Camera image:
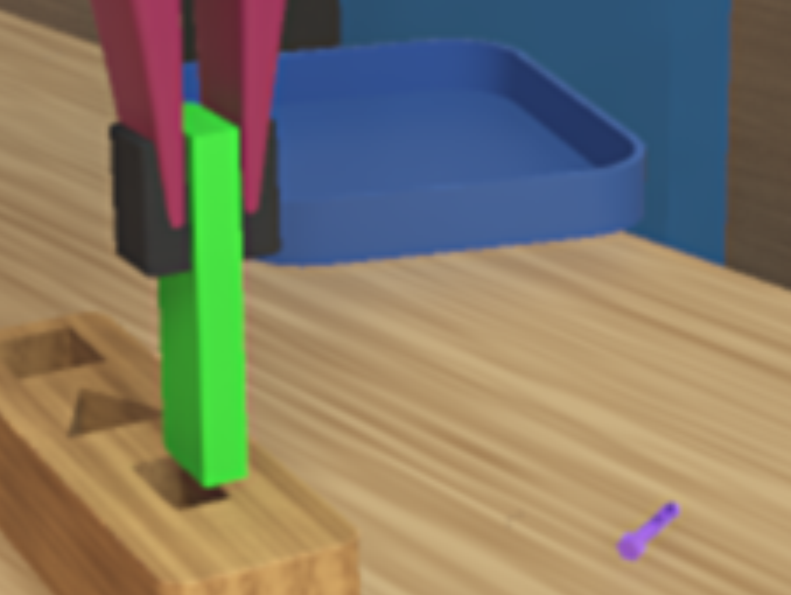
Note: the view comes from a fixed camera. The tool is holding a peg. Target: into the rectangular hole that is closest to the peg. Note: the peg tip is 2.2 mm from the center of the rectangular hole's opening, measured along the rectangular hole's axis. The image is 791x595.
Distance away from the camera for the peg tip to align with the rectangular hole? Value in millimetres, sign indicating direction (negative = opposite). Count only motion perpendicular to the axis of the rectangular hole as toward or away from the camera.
-3.7
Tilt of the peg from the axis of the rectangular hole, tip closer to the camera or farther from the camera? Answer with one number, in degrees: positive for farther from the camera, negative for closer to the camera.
0
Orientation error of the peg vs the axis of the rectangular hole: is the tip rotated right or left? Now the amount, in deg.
0 degrees
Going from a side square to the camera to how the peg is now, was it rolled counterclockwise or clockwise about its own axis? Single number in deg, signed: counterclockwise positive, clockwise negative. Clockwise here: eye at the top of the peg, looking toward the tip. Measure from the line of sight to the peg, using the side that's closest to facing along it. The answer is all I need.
+25
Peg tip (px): (205, 462)
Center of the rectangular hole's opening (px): (180, 481)
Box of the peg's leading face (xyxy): [162, 438, 248, 487]
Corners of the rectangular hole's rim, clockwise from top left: (128, 465), (183, 452), (232, 498), (176, 511)
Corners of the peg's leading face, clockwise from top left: (162, 447), (205, 438), (248, 476), (205, 487)
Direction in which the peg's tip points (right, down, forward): [0.05, 0.97, 0.24]
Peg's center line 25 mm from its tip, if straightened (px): (201, 343)
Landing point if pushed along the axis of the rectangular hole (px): (205, 472)
